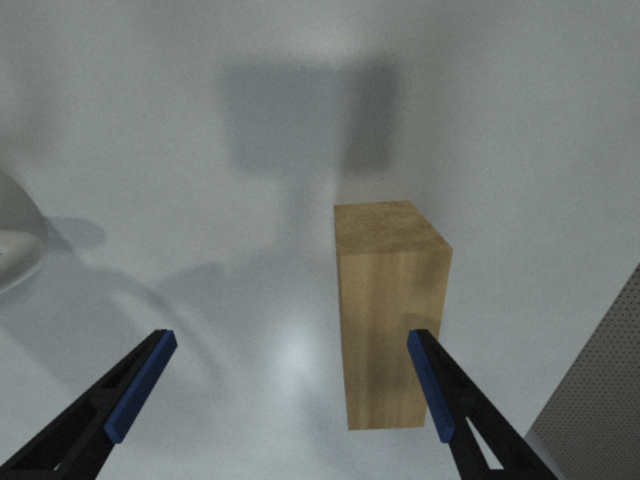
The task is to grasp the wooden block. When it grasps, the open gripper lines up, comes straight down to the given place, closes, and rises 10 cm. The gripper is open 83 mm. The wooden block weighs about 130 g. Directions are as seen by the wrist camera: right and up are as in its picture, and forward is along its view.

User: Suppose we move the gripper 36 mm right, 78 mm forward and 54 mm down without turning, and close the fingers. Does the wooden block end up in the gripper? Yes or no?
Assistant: No

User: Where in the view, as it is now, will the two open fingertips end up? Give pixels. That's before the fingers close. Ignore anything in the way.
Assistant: (296, 378) and (425, 378)

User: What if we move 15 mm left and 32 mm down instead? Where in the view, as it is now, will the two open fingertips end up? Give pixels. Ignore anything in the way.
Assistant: (134, 425) and (365, 425)

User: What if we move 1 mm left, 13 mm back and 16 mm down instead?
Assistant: (150, 403) and (417, 403)
